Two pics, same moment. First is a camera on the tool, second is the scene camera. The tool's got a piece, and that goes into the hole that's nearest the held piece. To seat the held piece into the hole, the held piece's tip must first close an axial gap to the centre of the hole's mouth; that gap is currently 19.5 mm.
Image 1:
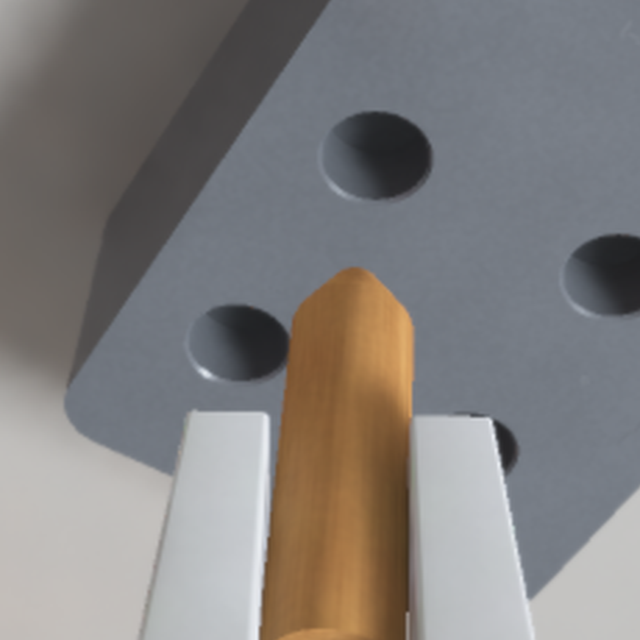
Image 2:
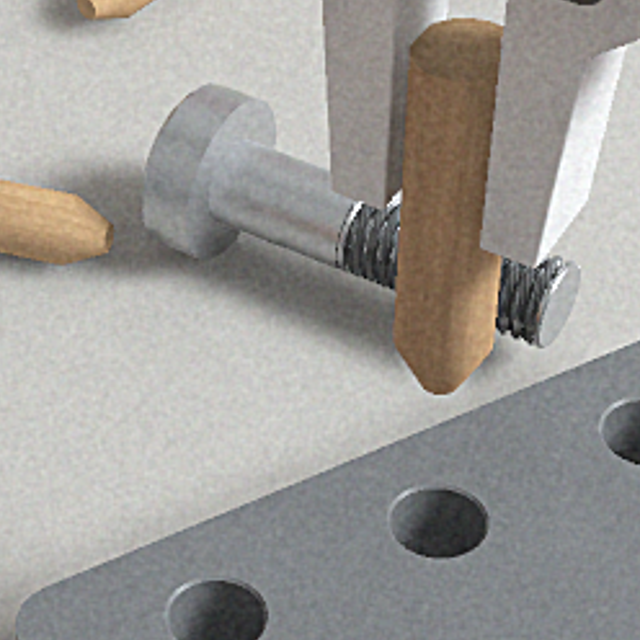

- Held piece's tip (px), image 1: (355, 286)
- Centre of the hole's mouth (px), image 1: (375, 158)
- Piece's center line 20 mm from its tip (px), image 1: (344, 455)
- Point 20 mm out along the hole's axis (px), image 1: (372, 298)
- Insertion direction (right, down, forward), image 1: [0.06, -0.50, 0.86]
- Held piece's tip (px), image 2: (440, 381)
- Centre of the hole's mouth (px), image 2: (437, 520)
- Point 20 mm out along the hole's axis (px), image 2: (449, 388)
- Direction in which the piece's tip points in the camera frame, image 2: [0.09, 0.70, 0.71]
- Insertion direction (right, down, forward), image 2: [0.09, 0.67, 0.73]
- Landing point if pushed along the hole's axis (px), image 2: (429, 510)
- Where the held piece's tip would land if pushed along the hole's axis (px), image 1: (359, 150)

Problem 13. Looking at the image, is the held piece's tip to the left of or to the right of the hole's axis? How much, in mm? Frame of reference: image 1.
1 mm left

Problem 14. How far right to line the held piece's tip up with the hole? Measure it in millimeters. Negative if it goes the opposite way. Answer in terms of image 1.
1

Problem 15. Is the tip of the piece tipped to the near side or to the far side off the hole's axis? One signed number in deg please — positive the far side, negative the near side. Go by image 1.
2

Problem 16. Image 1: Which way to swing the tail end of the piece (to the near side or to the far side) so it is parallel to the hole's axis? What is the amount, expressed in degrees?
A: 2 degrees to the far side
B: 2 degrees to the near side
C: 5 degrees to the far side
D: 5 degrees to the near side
A

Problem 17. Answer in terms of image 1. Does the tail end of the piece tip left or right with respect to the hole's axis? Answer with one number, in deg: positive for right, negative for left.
-1

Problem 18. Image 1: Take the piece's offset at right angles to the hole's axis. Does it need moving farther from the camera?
Yes.

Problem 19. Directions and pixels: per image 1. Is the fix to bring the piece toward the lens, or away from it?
Away from the lens, 1 mm.
